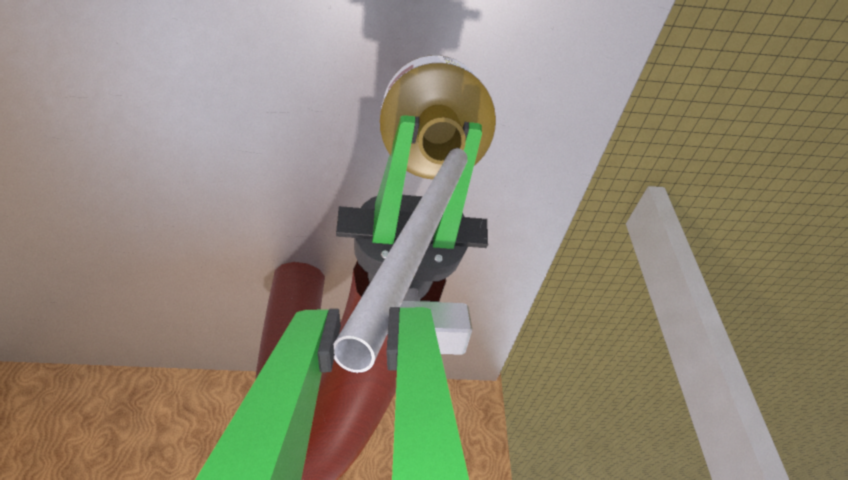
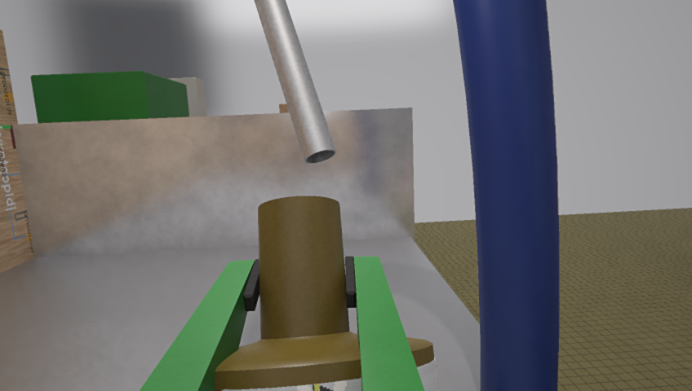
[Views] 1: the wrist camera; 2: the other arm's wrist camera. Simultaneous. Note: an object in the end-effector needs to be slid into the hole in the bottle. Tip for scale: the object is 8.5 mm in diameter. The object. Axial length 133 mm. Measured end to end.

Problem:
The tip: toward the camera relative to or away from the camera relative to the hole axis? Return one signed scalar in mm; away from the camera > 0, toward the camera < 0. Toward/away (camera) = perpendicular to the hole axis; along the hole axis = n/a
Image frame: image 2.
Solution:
-3.9

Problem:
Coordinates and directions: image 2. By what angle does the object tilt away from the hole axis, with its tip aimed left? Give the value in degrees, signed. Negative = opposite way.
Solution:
-13

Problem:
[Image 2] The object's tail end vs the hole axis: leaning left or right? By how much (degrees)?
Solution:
Left, 13 degrees

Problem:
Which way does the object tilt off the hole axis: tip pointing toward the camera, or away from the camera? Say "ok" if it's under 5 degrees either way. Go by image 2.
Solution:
ok

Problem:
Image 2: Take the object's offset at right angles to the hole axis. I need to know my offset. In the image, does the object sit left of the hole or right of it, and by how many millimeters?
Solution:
Right of it, 6.2 mm

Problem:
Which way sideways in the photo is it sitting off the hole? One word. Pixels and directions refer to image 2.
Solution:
right
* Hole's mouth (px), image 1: (441, 141)
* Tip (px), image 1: (457, 158)
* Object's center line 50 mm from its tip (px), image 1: (435, 200)
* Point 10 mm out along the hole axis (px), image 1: (443, 147)
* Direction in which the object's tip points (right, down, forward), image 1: [0.21, -0.42, 0.88]
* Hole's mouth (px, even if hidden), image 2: (299, 207)
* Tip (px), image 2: (320, 156)
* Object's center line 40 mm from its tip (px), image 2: (278, 26)
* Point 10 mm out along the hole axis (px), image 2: (297, 170)
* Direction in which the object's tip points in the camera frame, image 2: [0.31, 0.92, -0.23]
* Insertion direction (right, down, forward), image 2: [0.08, 0.96, -0.27]
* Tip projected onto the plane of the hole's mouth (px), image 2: (323, 201)
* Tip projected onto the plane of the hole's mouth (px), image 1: (455, 151)
